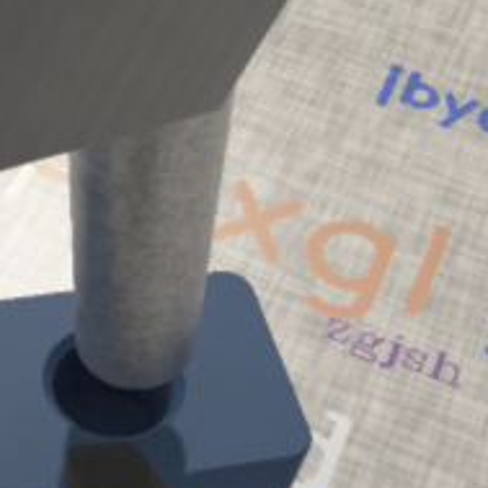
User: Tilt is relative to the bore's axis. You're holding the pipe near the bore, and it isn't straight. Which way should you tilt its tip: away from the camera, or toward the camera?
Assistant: toward
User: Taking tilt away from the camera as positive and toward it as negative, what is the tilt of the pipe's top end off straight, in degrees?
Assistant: -10.0°
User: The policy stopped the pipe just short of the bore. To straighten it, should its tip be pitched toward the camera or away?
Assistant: Its tip should be pitched toward the camera.
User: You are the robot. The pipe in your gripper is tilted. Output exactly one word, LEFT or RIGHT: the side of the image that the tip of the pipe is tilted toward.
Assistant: RIGHT
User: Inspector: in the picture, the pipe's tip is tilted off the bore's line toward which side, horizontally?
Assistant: Right
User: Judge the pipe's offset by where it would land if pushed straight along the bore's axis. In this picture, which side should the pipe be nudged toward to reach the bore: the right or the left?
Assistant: It should be nudged toward the left.
